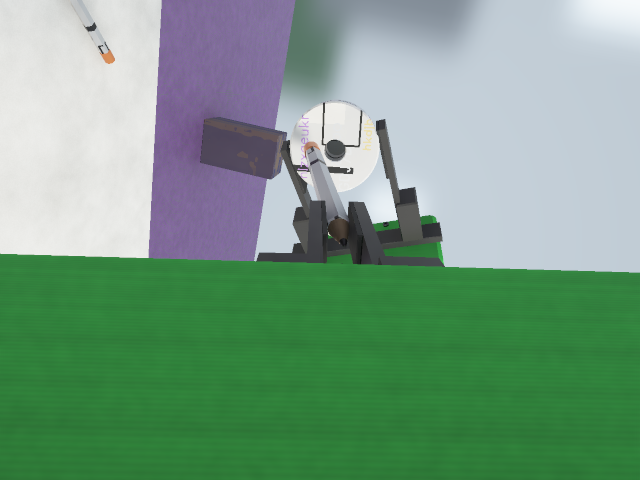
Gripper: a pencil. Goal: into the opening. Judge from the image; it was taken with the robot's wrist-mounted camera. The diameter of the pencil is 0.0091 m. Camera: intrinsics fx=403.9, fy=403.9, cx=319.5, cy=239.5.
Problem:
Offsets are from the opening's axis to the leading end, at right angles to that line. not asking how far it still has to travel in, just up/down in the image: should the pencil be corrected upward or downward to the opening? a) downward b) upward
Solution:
a
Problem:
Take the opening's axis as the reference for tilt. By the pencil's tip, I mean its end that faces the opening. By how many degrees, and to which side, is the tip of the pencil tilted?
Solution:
11° to the left
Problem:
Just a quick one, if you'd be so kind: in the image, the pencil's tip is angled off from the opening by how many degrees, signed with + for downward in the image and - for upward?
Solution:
-7°
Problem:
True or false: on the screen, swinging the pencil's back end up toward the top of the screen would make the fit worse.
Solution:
False
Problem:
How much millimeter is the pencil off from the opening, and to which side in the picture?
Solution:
13.1 mm to the left
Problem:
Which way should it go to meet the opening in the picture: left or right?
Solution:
Right
